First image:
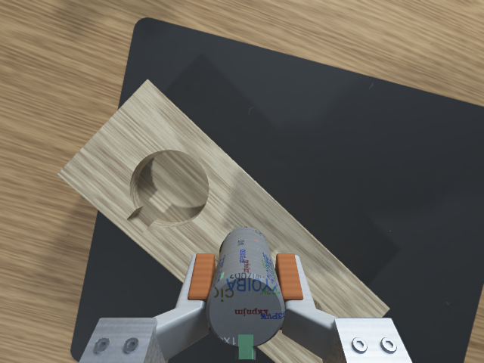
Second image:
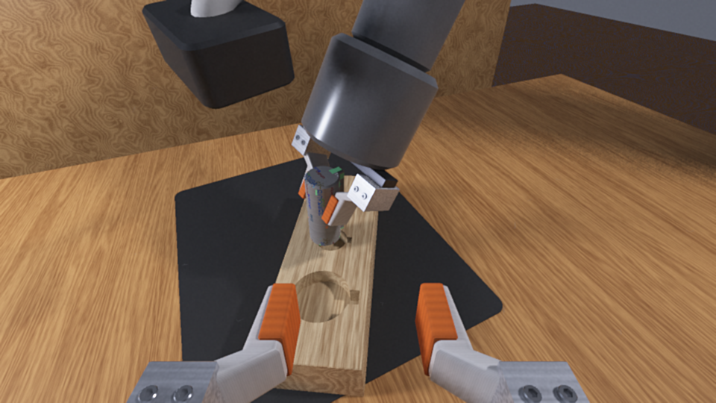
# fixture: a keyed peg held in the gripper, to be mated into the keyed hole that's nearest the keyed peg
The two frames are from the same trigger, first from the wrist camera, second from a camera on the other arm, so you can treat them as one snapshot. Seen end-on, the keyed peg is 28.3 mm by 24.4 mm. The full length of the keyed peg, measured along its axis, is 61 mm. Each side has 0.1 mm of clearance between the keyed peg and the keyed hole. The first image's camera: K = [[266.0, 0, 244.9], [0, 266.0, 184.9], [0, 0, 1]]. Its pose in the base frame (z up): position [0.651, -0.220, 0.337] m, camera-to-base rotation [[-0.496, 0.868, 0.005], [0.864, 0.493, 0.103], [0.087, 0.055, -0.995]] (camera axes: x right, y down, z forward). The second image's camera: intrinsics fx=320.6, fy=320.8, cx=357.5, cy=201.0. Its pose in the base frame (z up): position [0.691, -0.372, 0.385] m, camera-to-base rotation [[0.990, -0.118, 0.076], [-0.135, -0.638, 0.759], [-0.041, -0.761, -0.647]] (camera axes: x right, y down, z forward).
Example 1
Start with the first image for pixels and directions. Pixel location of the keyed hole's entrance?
(241, 253)
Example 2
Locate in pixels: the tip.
(245, 248)
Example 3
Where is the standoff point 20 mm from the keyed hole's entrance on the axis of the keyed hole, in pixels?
(244, 266)
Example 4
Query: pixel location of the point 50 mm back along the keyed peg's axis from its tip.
(245, 295)
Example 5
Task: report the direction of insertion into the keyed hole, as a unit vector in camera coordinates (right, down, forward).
[-0.09, -0.06, 0.99]
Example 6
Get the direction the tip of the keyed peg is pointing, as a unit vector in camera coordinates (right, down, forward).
[0.00, -0.09, 1.00]
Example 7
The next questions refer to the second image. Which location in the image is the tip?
(325, 234)
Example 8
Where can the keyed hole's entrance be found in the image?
(332, 239)
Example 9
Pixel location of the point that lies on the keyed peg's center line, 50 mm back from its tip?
(322, 187)
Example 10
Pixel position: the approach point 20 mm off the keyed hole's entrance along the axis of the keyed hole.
(329, 221)
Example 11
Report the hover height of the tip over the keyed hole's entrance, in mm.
7.0 mm
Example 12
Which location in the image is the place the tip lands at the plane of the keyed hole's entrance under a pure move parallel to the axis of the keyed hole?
(326, 240)
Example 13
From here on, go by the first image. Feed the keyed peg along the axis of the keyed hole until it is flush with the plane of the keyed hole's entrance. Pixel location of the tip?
(244, 244)
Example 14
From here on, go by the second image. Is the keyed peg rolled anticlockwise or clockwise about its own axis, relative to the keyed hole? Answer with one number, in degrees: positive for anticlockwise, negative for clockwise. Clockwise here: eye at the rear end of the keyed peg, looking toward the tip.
43
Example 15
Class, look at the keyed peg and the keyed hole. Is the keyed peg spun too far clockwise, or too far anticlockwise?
anticlockwise
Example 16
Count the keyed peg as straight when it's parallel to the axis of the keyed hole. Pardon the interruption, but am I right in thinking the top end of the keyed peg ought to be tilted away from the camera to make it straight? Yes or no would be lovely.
Yes
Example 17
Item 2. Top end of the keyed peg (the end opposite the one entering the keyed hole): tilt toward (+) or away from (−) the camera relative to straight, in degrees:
4°
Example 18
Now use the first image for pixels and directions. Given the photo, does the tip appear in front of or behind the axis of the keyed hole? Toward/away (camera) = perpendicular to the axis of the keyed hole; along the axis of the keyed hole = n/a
in front
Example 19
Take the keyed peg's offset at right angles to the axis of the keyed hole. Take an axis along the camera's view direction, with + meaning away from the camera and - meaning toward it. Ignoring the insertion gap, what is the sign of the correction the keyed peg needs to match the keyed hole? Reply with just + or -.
+
